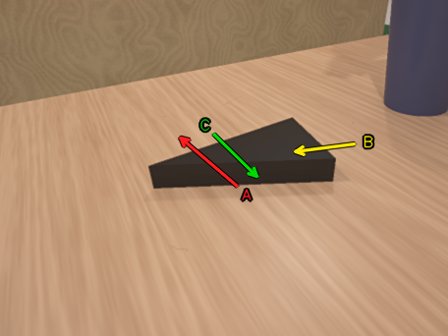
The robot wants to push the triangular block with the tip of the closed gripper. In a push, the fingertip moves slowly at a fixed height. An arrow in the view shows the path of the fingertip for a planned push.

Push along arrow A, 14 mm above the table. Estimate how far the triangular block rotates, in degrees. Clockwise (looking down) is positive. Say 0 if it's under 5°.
39
